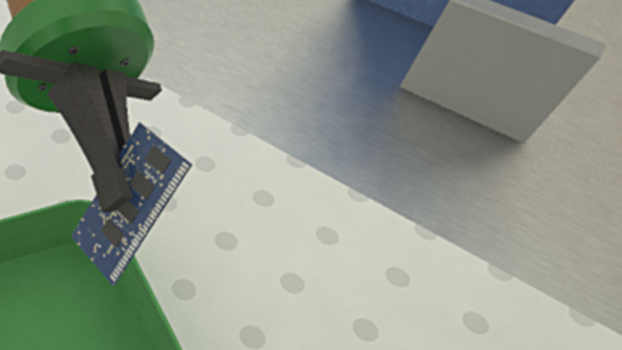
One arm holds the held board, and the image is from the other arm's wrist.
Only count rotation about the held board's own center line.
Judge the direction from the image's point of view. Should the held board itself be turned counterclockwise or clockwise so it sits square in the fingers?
Counterclockwise

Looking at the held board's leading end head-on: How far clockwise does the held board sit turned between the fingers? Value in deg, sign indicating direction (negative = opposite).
10

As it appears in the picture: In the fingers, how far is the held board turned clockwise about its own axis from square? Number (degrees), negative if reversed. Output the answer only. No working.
10
